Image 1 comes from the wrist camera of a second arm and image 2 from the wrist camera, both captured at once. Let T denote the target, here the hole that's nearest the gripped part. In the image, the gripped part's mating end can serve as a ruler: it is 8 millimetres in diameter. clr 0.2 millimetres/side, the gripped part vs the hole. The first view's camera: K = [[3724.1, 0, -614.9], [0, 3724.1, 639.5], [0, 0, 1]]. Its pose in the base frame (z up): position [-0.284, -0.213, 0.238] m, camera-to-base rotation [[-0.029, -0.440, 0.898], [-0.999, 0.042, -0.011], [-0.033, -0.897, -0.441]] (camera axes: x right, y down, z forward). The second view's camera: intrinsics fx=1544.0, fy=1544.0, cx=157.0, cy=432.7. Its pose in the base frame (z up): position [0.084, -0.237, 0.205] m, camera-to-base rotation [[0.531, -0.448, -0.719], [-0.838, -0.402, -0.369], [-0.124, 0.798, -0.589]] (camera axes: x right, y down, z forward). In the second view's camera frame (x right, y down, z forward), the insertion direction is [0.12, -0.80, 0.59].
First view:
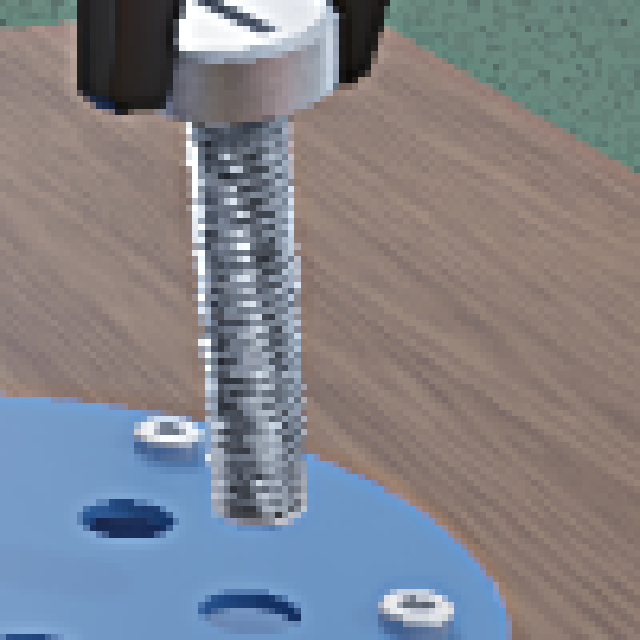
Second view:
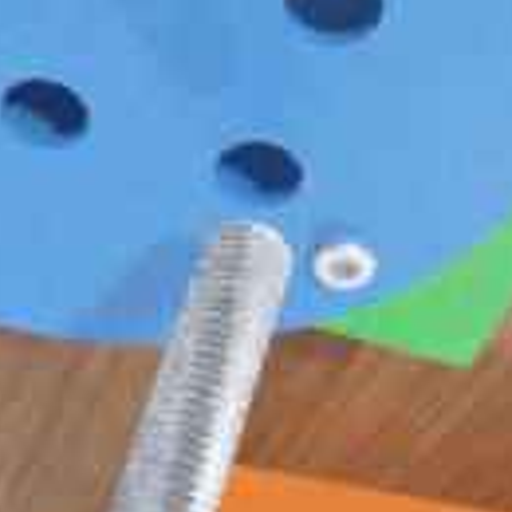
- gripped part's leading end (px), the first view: [259, 507]
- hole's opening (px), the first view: [250, 612]
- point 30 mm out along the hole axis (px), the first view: [276, 276]
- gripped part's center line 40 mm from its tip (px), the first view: [235, 57]
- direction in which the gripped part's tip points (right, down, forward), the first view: [0.16, 0.86, 0.49]
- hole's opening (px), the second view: [258, 175]
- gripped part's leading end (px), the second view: [250, 250]
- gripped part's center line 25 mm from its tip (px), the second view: [178, 465]
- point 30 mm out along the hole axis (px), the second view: [227, 429]
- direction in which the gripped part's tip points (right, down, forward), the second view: [0.27, -0.76, 0.59]
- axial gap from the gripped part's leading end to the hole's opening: 9.7 mm
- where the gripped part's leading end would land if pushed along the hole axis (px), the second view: [259, 175]
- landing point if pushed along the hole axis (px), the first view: [251, 612]
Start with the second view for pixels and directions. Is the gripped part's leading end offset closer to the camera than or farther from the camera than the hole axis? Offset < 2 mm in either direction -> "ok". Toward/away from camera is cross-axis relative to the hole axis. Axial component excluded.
ok
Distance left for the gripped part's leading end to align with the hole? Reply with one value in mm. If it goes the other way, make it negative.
0.1
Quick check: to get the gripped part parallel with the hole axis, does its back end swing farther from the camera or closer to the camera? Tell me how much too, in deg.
farther, 1°
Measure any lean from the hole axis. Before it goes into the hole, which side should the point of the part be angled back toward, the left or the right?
It should be angled back toward the left.
